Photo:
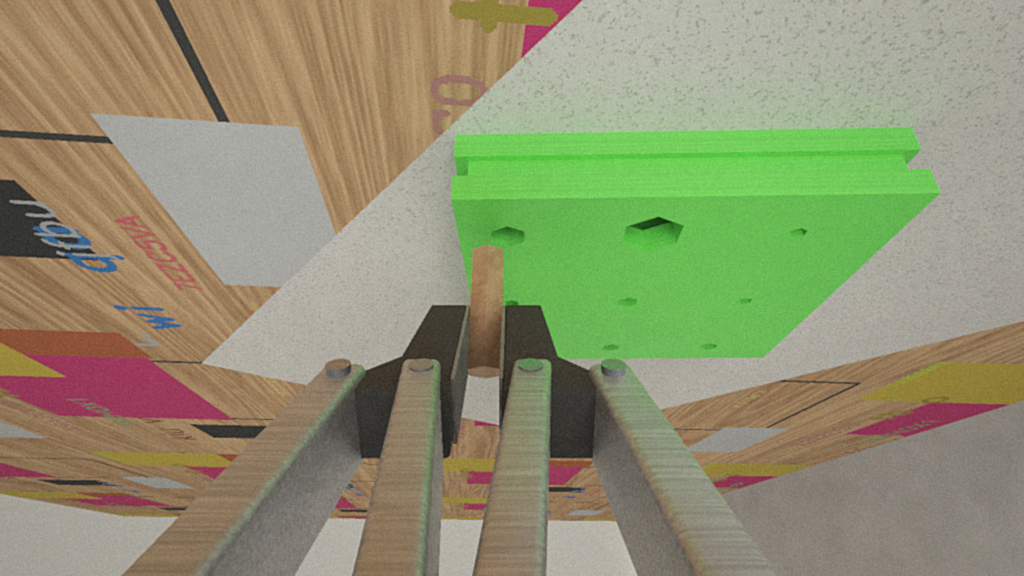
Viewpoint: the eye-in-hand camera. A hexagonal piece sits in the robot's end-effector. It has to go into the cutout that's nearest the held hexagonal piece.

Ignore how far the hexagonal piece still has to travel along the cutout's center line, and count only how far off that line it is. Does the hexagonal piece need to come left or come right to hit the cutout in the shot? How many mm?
Right, 5.3 mm
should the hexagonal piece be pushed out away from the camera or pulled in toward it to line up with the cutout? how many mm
pulled in toward the camera, 1.7 mm
